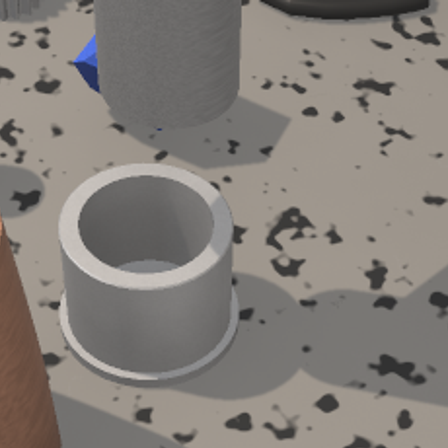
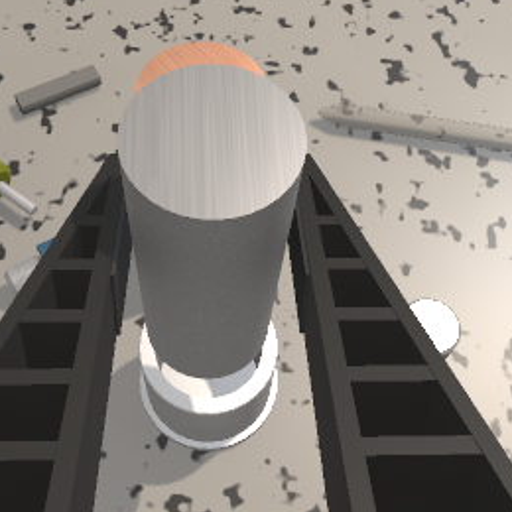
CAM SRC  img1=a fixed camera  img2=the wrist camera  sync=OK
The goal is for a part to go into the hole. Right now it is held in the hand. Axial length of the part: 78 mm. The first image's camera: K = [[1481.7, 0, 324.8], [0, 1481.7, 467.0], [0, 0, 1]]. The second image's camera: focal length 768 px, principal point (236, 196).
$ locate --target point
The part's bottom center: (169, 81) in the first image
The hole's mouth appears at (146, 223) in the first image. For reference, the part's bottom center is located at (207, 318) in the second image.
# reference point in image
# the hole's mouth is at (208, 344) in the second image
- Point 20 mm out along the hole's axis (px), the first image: (143, 160)
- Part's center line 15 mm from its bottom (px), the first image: (168, 24)
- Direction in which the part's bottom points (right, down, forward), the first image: [-0.07, 0.59, 0.81]
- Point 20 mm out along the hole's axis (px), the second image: (208, 318)
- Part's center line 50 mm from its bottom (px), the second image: (210, 221)
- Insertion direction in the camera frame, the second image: [-0.03, 0.52, 0.85]
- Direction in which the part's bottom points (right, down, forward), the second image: [-0.04, 0.51, 0.86]
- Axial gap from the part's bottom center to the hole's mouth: 38.6 mm
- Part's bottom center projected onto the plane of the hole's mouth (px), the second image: (208, 370)
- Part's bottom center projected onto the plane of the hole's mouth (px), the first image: (171, 208)
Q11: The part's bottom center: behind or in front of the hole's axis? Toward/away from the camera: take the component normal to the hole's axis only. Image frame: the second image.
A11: In front
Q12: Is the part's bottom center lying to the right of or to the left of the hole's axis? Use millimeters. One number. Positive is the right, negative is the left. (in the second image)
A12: -0.2
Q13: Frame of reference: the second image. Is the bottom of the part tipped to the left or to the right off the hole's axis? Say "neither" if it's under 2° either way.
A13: neither
